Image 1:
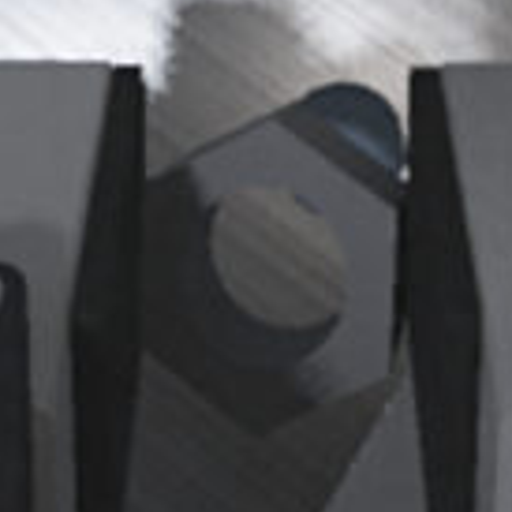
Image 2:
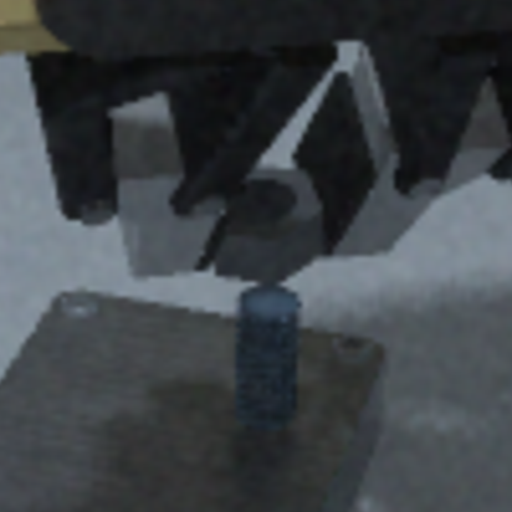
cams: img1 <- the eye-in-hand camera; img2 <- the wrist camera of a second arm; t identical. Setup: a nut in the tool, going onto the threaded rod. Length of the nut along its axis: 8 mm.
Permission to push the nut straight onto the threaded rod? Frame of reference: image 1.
Not yet. Tilt the nut's rear end 6.8° right and 7.4° up in the image, pivoting on its leading end. Move the nut 0.3 cm right and 0.5 cm up in the image. Then slide it straight on.
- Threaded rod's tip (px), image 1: x=340, y=151
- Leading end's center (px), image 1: x=288, y=243
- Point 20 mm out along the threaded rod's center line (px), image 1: x=331, y=167
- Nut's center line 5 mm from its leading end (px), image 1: x=274, y=262
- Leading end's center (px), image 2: x=262, y=247
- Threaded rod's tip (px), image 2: x=269, y=299
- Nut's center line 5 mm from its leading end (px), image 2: x=261, y=220
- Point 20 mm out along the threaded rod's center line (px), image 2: x=273, y=183
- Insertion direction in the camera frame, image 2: [0.01, 0.81, 0.59]
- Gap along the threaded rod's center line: 1.3 cm
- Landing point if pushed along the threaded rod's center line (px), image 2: x=259, y=320
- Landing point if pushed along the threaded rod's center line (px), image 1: x=298, y=225
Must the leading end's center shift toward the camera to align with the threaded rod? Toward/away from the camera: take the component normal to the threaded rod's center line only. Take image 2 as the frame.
No
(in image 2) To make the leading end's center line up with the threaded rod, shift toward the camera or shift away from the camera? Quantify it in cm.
Away, 0.6 cm
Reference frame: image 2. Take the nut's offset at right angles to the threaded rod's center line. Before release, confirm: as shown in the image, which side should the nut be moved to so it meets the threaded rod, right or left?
Right
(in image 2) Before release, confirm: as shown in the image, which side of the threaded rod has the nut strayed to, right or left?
Left
